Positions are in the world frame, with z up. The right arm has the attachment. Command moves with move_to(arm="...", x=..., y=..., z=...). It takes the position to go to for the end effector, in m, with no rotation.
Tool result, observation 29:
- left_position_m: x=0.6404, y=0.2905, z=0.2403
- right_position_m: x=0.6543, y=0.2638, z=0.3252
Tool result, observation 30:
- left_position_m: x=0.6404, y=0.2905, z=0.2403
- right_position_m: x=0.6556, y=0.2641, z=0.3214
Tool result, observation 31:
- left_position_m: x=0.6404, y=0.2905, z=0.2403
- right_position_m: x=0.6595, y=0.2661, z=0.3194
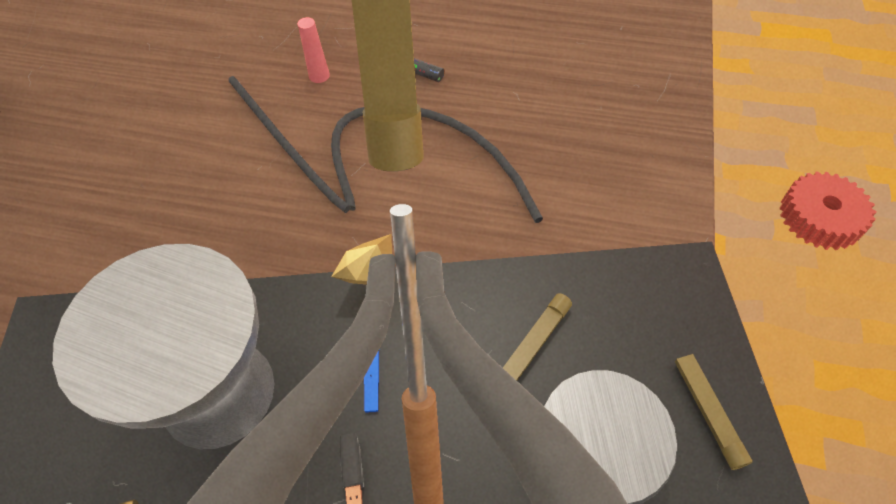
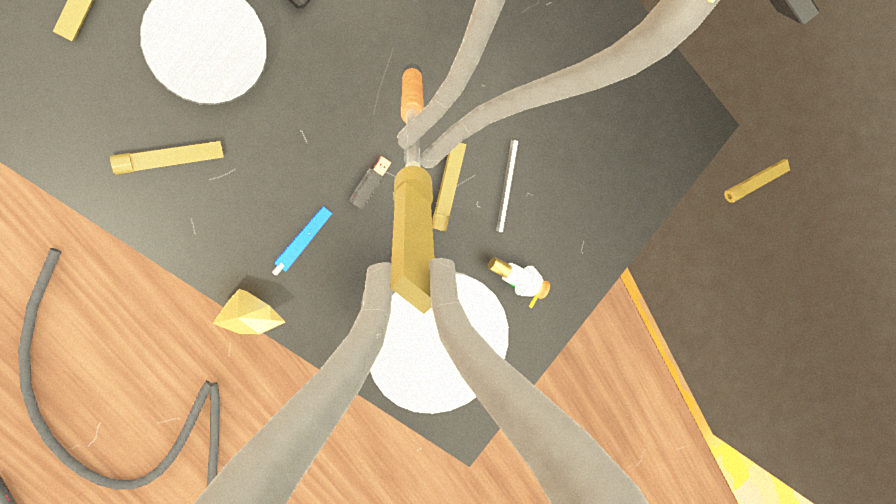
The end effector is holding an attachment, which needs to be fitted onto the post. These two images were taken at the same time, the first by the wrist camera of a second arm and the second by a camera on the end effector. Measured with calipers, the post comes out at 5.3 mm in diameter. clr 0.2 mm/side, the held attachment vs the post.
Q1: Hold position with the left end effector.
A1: move_to(arm="left", x=0.6404, y=0.2905, z=0.2403)
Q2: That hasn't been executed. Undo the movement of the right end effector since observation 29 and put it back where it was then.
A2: move_to(arm="right", x=0.6543, y=0.2638, z=0.3252)
